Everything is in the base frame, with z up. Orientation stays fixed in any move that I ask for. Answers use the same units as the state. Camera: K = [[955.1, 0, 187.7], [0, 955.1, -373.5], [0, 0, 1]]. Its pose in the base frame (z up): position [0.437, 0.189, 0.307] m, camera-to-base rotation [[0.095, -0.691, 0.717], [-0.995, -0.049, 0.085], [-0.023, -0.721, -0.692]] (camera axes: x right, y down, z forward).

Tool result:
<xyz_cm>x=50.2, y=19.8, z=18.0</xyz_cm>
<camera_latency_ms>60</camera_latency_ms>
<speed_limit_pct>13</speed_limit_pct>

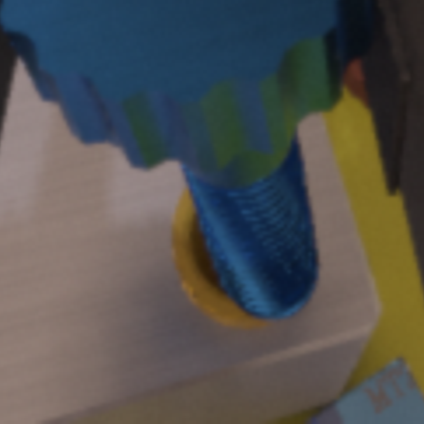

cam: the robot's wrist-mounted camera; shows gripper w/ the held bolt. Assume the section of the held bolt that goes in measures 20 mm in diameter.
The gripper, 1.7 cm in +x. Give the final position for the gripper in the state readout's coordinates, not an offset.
x=51.9, y=19.8, z=18.0
